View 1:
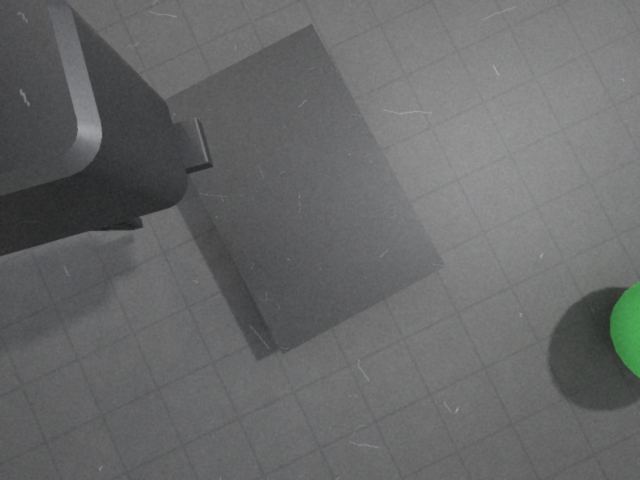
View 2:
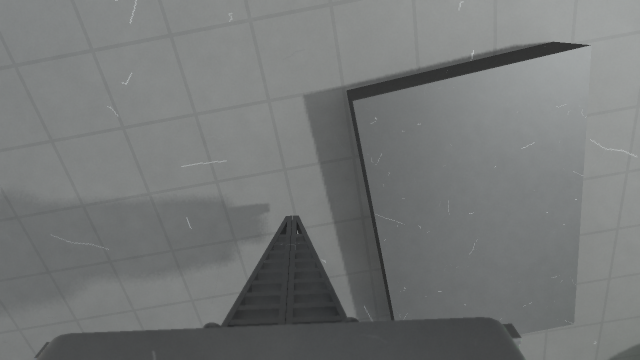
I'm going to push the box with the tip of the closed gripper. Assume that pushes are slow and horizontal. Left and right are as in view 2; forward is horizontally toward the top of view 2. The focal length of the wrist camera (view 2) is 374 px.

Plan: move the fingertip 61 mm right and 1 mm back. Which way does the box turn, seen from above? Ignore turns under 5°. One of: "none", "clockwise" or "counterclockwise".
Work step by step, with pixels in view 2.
The push goes from (292, 220) to (426, 218).
In view 2, it goes mostly right.
The center of mass is at (469, 216). Projected to the push's height, it's at (474, 222).
The push's line passes through the center of mass.
Pushing right, through the center of mass, slides it with almost no turn.
Answer: none

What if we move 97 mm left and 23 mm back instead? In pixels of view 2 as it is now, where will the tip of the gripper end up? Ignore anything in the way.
(84, 268)

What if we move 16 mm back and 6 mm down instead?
(293, 243)
